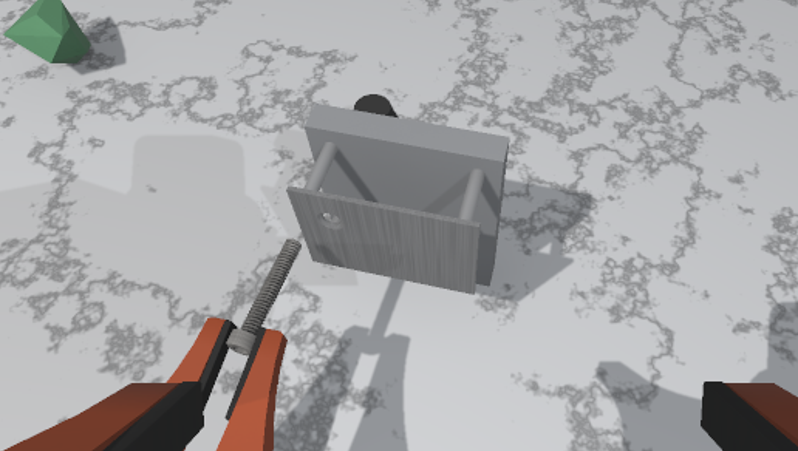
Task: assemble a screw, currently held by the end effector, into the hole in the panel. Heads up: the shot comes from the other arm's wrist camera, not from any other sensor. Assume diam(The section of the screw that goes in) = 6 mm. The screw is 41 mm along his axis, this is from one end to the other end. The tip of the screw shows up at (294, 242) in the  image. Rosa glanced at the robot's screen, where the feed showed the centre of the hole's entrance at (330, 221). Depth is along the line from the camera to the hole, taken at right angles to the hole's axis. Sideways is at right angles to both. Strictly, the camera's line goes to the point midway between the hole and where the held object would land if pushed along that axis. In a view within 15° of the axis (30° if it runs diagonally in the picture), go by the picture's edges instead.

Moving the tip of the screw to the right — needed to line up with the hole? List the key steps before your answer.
Leading end at (294, 242), hole at (330, 221)
Gap along the axis ≈ 7.3 mm
Pushed straight in, it lands at (301, 225)
Its miss has a component of 24.3 px to the left
Scale that way ≈ 2.94 px/mm
Offset = 24.3 / 2.94 = 8.3 mm
Answer: Yes

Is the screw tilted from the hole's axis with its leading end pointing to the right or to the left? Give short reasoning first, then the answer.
Leading end at (294, 242)
30 mm back along its center line: (255, 318)
If it were straight, that would be at (259, 319)
The difference has a component of 4.1 px to the left
At about 3.21 px/mm, that's 4.1 / 3.21 = 1.3 mm
Its rear end leans asin(1.3 / 30) = 2° that way, so its leading end points to the right
Answer: Right

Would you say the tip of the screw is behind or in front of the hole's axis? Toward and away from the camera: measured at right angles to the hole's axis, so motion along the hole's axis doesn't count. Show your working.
Leading end at (294, 242), hole at (330, 221)
Gap along the axis ≈ 7.3 mm
Pushed straight in, it lands at (301, 225)
Its miss has a component of 15.3 px away from the viewer
Scale that way ≈ 1.41 px/mm
Offset = 15.3 / 1.41 = 10.9 mm
Answer: Behind

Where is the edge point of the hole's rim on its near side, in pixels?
(332, 216)

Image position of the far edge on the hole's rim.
(328, 225)

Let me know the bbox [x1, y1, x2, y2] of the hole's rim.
[321, 215, 339, 227]

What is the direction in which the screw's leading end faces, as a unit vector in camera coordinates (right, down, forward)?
[0.27, -0.81, 0.52]

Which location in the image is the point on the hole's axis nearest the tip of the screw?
(323, 238)

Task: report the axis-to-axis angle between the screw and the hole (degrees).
3
